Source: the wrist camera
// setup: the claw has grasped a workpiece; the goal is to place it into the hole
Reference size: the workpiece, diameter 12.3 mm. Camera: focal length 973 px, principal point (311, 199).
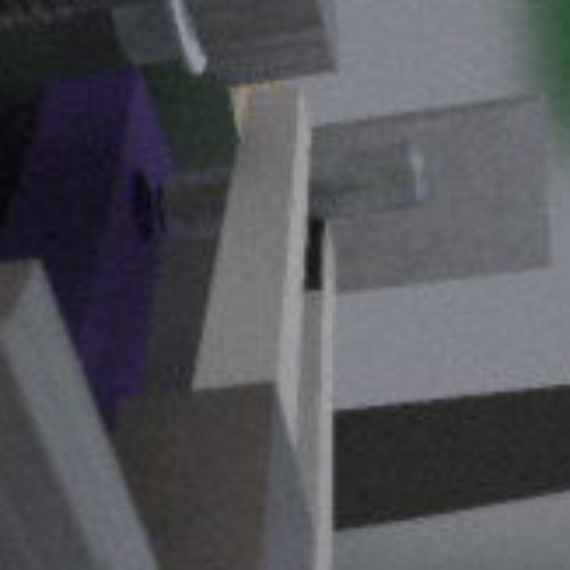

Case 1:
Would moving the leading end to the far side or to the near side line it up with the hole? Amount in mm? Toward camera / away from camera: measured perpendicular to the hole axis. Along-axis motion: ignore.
Can't tell exactly from this view: somewhere between 6.0 mm to the near side and 5.0 mm to the far side. I'd look again from closer, or from another side.

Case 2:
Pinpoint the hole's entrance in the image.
(142, 206)

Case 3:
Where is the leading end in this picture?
(161, 208)

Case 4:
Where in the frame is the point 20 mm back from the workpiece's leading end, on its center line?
(264, 194)

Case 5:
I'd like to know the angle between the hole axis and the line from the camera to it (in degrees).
74

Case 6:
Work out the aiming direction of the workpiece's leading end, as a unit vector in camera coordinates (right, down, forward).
[-0.99, 0.13, 0.11]

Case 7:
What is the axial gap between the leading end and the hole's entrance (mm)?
3.5

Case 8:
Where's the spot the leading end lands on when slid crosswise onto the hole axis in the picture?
(160, 203)

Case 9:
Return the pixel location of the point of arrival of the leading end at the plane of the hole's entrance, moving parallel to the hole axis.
(144, 211)

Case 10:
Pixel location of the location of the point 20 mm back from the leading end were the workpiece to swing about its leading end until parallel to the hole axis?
(264, 194)
